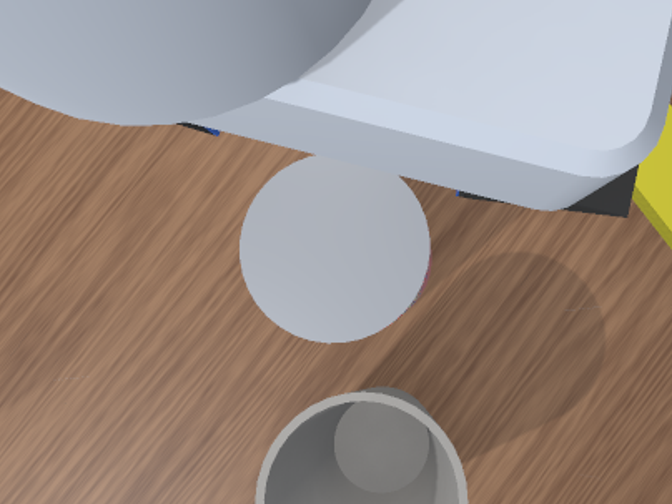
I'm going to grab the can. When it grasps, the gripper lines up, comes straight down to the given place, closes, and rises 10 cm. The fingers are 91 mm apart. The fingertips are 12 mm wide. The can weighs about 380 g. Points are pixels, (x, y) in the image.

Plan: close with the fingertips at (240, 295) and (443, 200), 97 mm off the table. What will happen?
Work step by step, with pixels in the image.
Way in: clear.
The fingers overlap it by 13 mm from their tips.
Width at the pads: 73 mm
Once gripped, the pads press on it head-on.
Weight: about 380 g
Center of mass: (352, 253), 1 mm horizontally from the middle of where it's gripped
The pads can hold that.
Answer: It's held firmly, and lifts cleanly.
